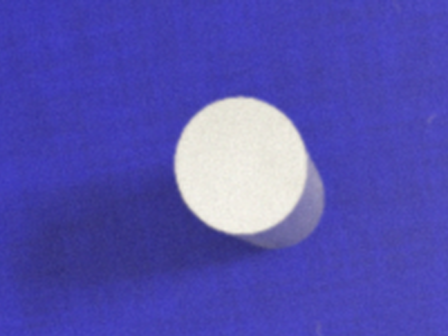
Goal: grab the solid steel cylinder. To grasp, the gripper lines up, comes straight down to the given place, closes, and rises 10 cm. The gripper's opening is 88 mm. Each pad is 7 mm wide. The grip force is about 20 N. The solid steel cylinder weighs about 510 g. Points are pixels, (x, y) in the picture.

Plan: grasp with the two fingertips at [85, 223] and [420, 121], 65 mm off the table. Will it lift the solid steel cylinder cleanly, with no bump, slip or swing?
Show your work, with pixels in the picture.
Way in: clear.
The fingers overlap it by 29 mm from their tips.
Width at the pads: 29 mm
Once gripped, the pads press on it head-on.
Weight: about 510 g
Center of mass: [260, 184], 1 mm horizontally from the middle of where it's gripped
The pads can hold that.
Answer: Yes
